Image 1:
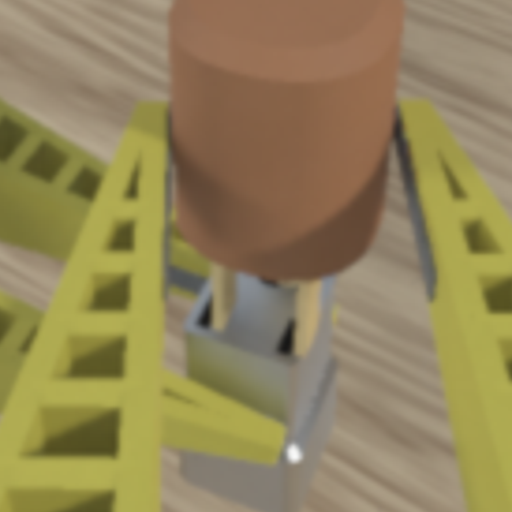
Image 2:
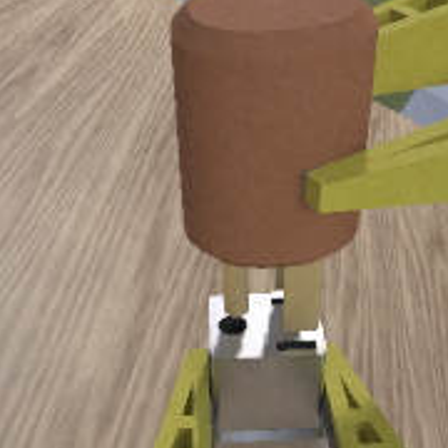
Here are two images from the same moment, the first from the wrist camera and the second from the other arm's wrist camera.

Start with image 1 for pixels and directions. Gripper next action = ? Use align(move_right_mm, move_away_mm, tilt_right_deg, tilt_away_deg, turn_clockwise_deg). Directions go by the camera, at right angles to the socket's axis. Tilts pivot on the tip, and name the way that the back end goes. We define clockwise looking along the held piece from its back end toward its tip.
align(-2.3, 1.7, 0, 0, 1)
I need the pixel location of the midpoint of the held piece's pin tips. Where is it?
(276, 304)
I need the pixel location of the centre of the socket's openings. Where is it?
(261, 299)
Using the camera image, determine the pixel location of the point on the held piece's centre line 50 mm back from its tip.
(285, 32)
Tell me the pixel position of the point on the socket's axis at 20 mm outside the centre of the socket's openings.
(263, 203)
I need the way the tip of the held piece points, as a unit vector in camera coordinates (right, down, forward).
[0.05, 0.83, 0.56]
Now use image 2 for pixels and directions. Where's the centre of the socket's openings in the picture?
(264, 323)
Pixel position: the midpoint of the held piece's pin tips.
(268, 309)
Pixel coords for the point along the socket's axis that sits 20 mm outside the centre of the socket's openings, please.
(265, 233)
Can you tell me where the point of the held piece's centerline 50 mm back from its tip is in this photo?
(271, 45)
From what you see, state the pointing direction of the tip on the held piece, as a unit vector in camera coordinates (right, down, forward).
[0.07, 0.78, 0.62]
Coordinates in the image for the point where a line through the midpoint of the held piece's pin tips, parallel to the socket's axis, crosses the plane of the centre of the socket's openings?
(268, 313)
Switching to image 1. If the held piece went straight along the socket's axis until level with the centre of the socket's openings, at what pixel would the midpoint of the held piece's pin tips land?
(276, 309)
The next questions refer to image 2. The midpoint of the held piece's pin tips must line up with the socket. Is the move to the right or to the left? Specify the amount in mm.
left, 1 mm
